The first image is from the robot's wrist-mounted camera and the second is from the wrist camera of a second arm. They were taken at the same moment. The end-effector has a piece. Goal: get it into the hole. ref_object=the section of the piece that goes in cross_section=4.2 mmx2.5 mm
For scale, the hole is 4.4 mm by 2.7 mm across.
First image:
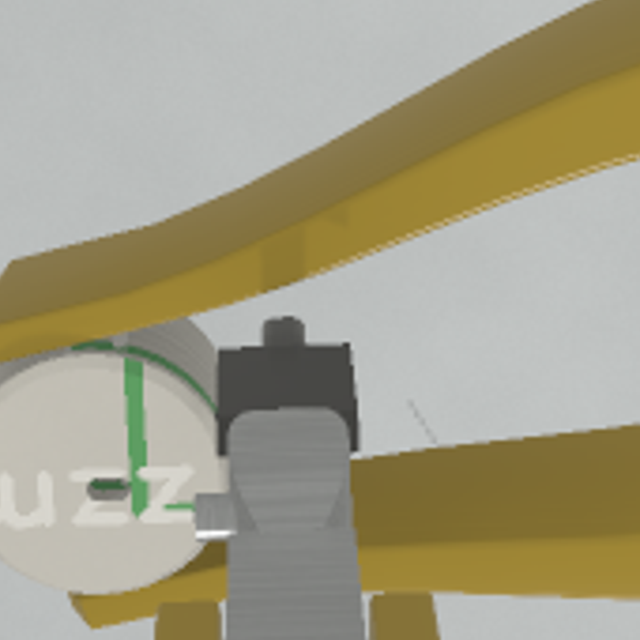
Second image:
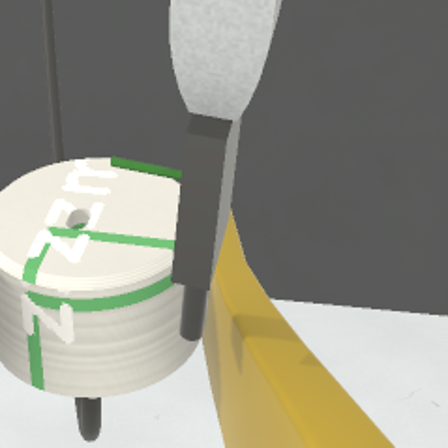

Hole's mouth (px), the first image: [108, 489]
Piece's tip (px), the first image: [283, 328]
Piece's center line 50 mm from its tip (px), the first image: [292, 551]
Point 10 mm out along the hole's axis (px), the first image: [103, 543]
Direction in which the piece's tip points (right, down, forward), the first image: [-0.02, -0.21, 0.98]
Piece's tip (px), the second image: [192, 327]
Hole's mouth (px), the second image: [78, 218]
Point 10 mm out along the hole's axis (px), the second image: [73, 146]
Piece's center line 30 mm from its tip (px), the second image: [220, 73]
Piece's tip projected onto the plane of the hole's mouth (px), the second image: [192, 334]
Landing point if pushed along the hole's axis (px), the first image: [283, 324]
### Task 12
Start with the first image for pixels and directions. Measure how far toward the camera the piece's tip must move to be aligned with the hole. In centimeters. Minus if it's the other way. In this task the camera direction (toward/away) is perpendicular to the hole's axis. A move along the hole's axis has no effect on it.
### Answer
-1.9
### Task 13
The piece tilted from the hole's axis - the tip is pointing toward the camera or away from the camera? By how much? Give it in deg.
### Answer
Away, 7 degrees
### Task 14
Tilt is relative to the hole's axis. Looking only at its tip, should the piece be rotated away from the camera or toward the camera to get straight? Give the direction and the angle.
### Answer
Toward the camera, 7°
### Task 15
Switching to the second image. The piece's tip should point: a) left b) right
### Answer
b
